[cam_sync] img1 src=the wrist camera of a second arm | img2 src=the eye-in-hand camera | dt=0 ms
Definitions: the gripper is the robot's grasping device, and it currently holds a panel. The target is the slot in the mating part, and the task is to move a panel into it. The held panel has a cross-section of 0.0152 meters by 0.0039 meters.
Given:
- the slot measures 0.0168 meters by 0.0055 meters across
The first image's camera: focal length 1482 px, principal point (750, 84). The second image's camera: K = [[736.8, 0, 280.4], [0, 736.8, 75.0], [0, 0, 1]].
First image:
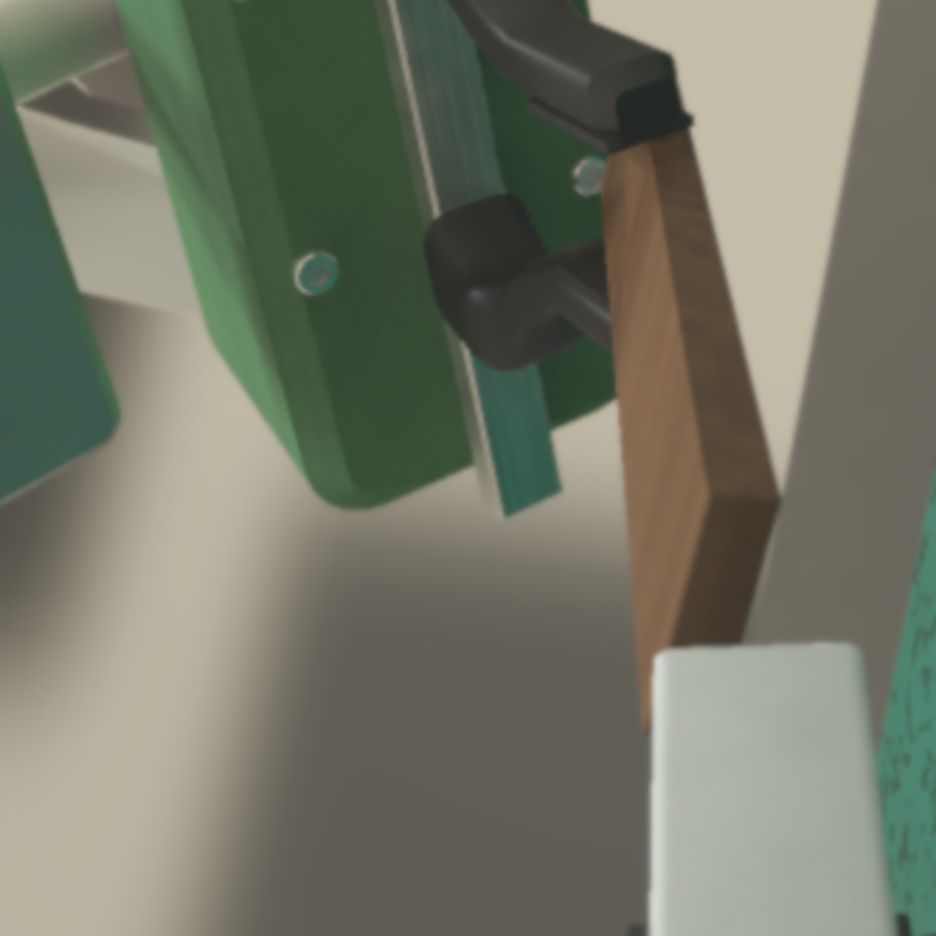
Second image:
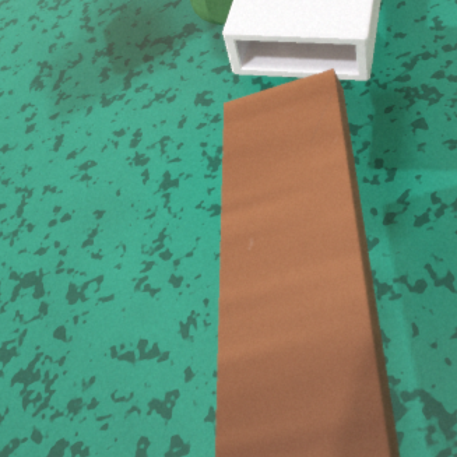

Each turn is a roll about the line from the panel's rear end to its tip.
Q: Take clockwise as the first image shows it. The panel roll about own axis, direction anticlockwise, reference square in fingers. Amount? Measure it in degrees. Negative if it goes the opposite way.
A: -21
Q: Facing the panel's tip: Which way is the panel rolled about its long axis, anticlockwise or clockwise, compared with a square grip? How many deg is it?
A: clockwise, 21°
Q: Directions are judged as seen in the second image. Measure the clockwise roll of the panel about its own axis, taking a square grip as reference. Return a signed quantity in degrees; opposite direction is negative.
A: -21
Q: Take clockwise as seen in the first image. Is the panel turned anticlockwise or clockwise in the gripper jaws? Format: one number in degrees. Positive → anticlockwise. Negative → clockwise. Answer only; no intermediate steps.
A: -21
